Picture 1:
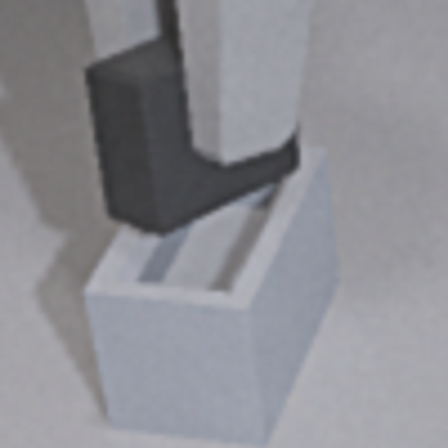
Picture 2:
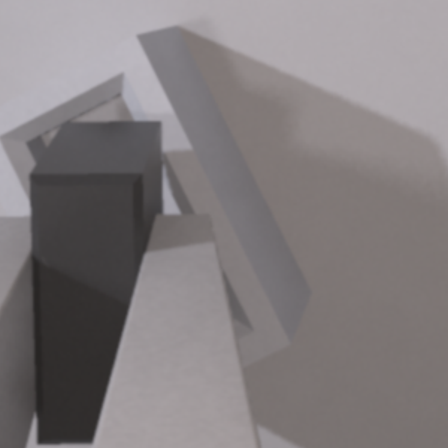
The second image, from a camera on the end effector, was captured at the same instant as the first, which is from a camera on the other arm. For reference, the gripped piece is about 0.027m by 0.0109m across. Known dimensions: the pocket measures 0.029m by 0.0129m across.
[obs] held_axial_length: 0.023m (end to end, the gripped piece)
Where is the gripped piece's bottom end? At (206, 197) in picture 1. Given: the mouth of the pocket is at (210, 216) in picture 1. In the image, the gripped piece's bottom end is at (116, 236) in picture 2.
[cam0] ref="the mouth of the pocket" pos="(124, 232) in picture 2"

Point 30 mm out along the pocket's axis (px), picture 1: (182, 29)
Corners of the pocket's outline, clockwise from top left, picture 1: (199, 156), (283, 164), (222, 282), (132, 273)
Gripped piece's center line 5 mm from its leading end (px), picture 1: (202, 164)
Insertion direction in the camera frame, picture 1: [0.04, 0.76, 0.65]
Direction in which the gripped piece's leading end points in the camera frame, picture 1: [0.06, 0.86, 0.51]
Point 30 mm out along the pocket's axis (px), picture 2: (50, 295)
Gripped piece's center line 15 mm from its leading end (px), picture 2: (99, 284)
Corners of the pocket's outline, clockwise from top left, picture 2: (20, 144), (116, 94), (230, 322), (131, 372)
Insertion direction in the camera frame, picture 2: [0.12, 0.03, 0.99]
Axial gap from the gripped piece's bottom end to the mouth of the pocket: 3 mm
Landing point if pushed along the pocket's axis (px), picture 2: (123, 230)
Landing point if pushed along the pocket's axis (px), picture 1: (209, 217)

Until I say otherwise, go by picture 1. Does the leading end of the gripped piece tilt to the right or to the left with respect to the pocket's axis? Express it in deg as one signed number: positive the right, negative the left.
-0.9

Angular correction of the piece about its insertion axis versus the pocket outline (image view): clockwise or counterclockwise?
counterclockwise

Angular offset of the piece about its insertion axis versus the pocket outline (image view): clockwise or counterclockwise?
clockwise

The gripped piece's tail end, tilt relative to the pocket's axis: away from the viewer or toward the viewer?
Away

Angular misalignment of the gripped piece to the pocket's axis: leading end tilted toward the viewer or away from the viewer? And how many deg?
Toward, 9.7°
